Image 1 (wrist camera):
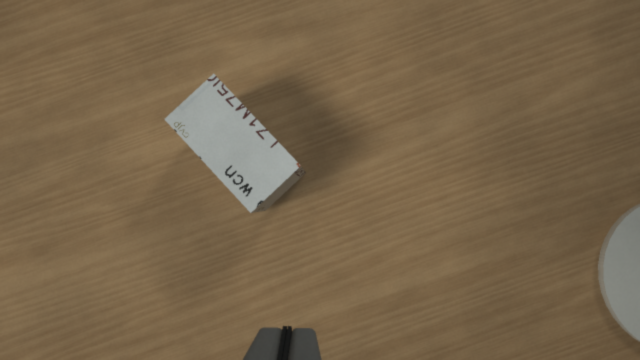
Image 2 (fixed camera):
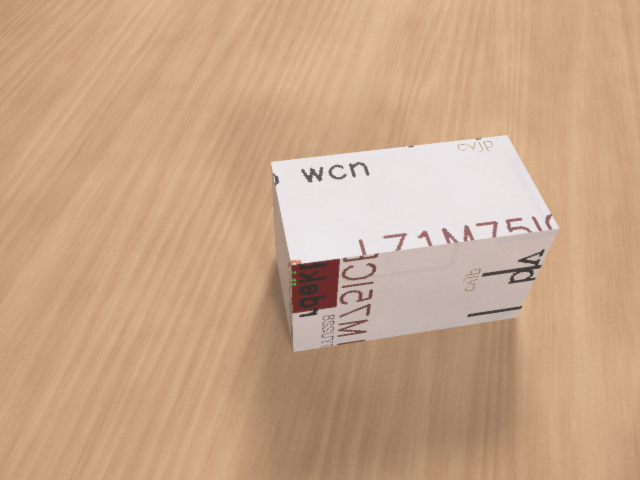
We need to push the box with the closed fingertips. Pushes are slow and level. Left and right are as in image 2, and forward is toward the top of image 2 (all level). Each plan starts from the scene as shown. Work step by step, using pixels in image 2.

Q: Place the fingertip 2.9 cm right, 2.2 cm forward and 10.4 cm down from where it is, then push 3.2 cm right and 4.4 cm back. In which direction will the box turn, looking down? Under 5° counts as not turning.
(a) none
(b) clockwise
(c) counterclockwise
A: Center of mass: (400, 243)
Path: (235, 161) to (342, 278)
Looking along the push, its line passes 2.7 cm right of the center of mass.
Pushing on the right turns it counterclockwise.
Answer: c

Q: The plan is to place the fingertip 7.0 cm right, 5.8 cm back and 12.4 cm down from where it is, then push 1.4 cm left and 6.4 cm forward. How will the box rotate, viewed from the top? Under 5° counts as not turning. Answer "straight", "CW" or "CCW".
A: Center of mass: (400, 243)
Path: (379, 446) to (321, 247)
Looking along the push, its line passes 2.1 cm left of the center of mass.
Pushing on the left turns it clockwise.
Answer: CW
